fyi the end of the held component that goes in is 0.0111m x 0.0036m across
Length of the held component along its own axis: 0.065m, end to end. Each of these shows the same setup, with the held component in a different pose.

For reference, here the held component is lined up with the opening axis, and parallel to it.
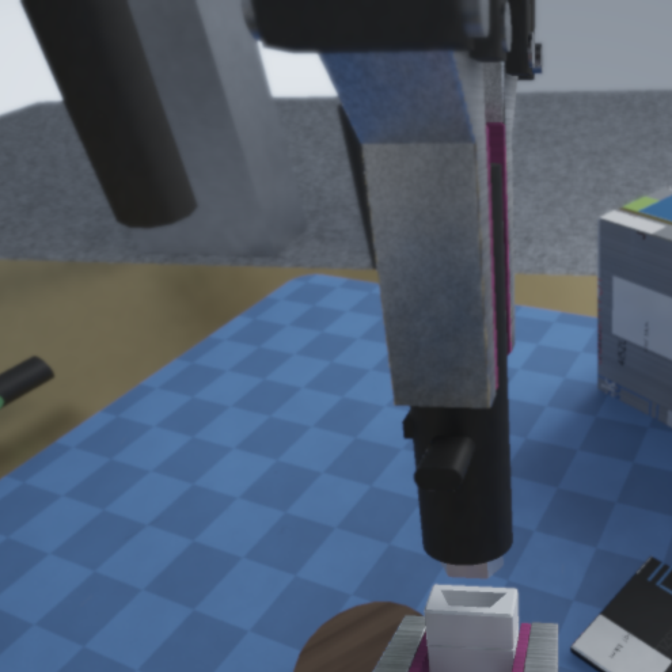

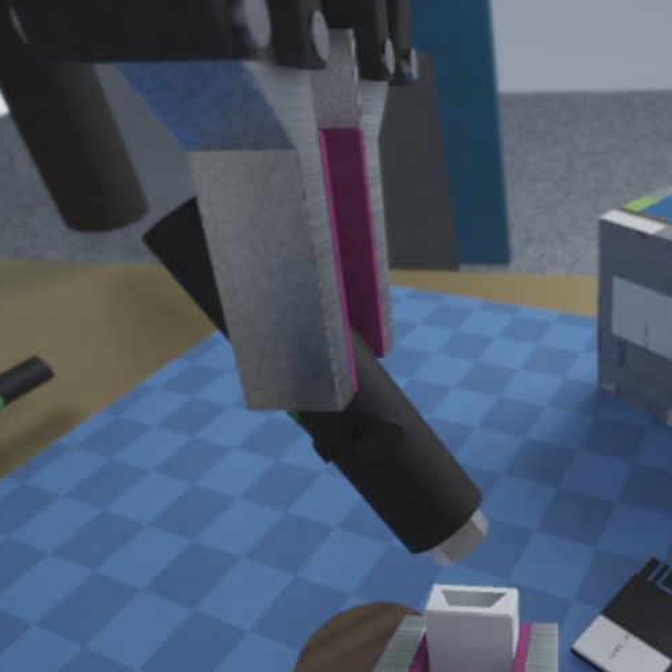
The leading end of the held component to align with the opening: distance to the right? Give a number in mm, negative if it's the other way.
+0.2

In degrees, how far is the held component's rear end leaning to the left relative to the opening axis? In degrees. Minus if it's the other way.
+32

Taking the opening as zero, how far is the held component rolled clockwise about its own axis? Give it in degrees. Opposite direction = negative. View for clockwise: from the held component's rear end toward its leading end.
-32

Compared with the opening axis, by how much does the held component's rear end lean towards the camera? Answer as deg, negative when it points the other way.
-6
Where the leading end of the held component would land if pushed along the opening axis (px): (470, 598)

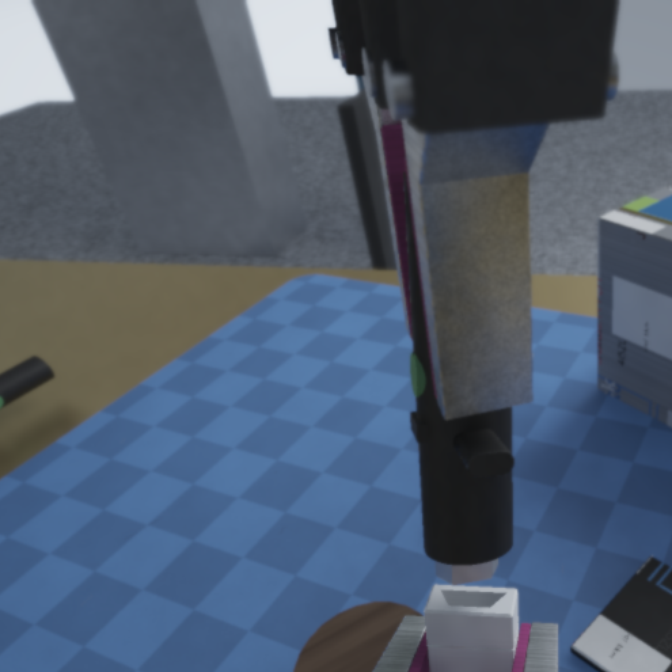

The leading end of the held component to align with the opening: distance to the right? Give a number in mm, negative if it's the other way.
0.0

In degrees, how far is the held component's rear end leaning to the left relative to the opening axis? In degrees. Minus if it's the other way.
-2

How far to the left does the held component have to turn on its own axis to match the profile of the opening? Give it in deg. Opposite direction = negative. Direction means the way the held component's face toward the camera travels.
+24

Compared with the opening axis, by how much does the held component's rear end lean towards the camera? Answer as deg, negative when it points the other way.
-5
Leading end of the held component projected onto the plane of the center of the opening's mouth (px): (471, 598)

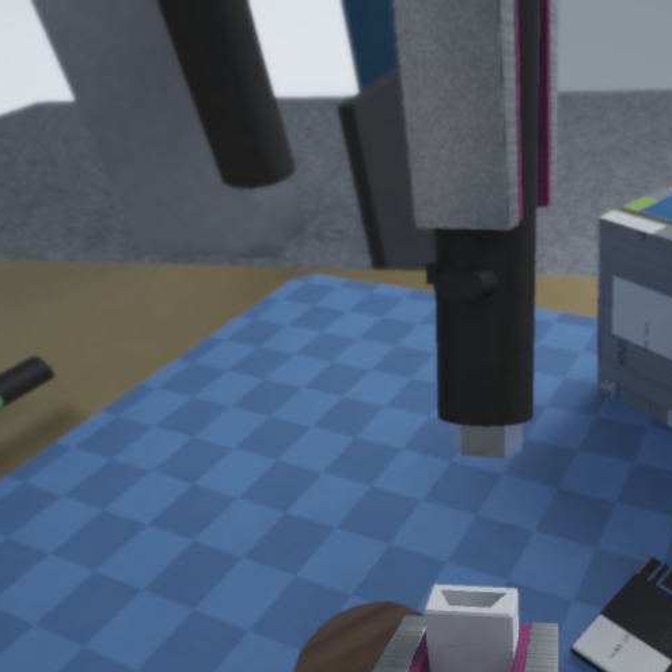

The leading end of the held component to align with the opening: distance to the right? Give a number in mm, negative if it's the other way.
-3.6

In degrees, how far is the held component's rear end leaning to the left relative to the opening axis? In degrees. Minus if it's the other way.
-3

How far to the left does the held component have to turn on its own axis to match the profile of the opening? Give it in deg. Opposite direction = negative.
-3

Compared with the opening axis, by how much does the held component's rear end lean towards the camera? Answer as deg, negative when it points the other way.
-10
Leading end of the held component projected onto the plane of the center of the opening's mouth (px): (492, 594)

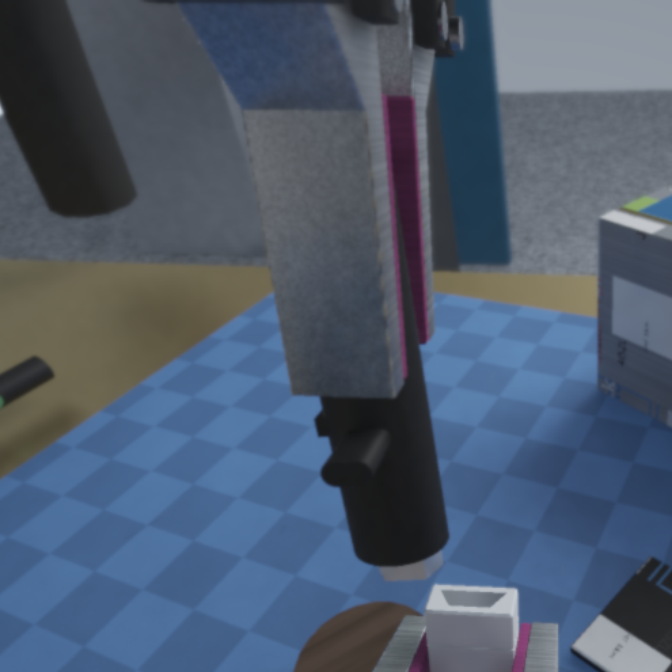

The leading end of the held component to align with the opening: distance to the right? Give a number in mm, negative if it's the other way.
+10.0

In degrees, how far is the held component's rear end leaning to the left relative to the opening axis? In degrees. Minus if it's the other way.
+4

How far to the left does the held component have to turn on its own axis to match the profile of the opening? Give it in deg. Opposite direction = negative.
+3

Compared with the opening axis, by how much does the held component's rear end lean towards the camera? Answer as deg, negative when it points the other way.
-1
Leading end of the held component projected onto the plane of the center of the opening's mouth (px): (412, 618)

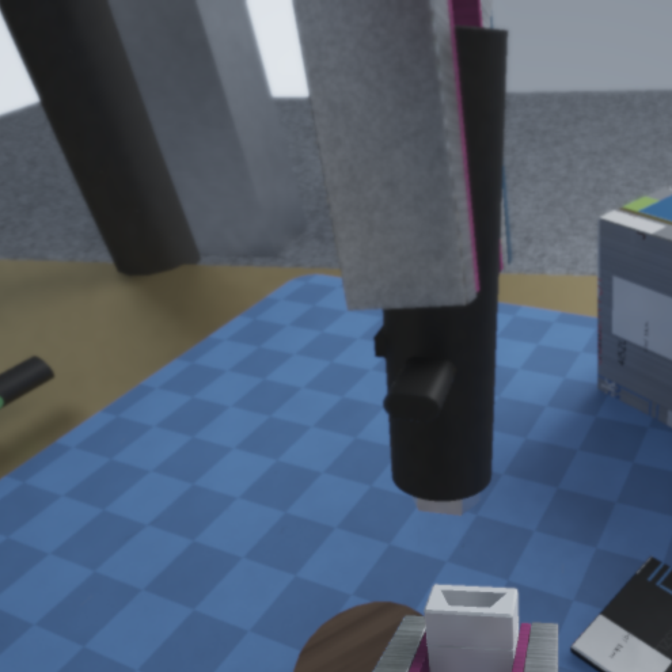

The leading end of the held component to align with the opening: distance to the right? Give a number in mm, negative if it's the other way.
+3.7

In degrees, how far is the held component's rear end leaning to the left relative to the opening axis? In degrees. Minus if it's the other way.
-3

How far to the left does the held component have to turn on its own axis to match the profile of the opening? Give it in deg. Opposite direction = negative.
0

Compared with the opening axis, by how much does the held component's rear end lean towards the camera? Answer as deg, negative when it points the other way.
+7
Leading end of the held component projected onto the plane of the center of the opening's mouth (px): (450, 615)

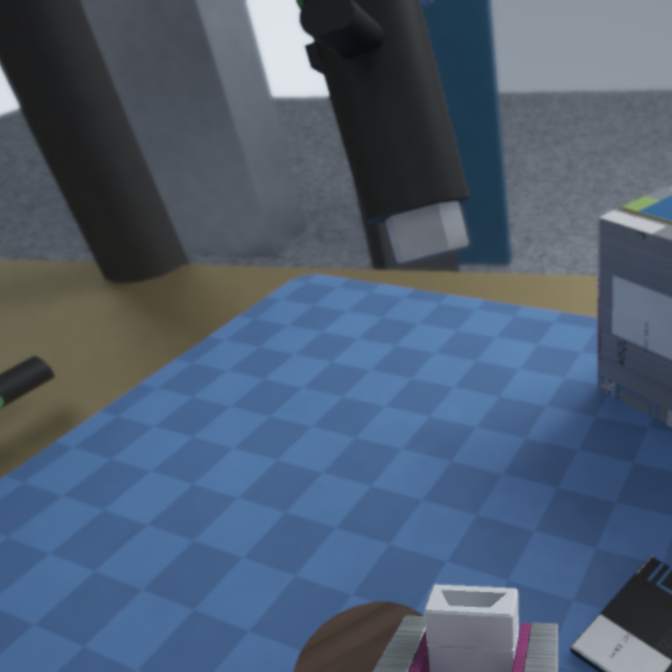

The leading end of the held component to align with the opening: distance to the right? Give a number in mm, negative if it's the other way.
+2.8

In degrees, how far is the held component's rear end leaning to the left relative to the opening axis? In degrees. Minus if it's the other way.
+11

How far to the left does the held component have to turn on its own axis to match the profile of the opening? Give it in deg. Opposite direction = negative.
0

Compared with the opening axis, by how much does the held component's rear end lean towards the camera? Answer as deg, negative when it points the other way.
-13
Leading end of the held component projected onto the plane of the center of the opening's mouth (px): (454, 590)

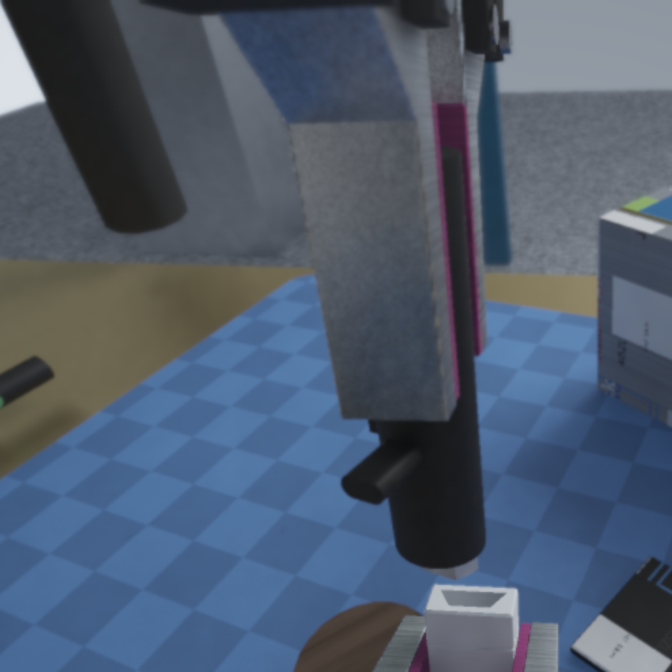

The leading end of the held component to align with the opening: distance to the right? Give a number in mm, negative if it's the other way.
+4.3

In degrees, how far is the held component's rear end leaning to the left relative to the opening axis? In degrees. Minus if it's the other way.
+1

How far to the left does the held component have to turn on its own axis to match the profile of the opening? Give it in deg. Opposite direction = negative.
-19

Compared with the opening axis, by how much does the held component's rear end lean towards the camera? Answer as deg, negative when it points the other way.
+6
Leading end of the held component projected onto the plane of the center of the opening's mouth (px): (447, 607)
